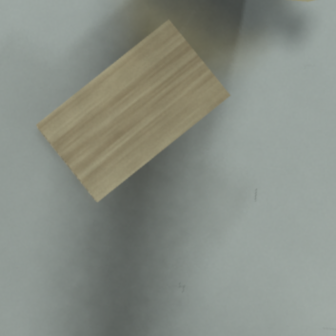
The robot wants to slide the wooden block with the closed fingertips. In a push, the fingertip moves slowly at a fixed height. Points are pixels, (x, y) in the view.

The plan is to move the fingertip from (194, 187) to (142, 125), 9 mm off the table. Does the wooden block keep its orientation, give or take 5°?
Yes.
